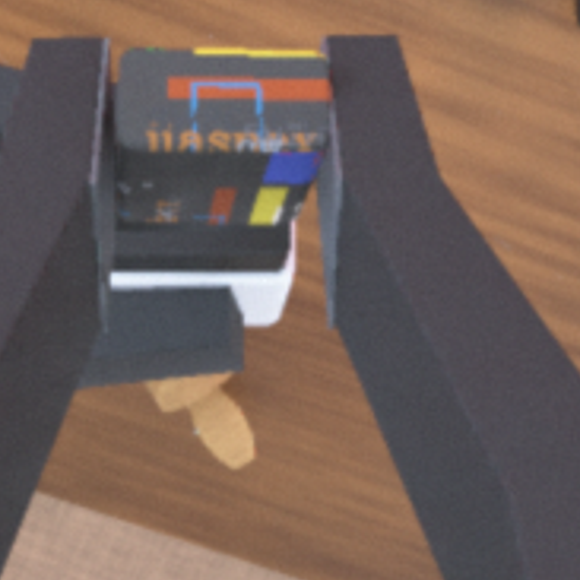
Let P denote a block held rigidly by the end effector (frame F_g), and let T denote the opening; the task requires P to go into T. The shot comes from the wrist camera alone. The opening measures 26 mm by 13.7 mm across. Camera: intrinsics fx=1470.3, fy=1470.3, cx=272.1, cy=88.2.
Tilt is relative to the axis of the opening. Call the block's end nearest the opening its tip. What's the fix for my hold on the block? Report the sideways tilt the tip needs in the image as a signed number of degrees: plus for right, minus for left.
2°
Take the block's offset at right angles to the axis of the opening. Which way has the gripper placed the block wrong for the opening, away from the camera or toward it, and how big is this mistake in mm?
Toward the camera, 5.3 mm.
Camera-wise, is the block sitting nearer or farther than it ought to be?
nearer
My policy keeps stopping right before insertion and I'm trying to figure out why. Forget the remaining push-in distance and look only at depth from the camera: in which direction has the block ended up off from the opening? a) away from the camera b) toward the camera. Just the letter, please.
b
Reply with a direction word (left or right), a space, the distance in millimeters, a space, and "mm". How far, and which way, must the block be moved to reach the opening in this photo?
left 3.7 mm
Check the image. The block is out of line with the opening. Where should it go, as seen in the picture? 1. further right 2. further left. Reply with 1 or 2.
2
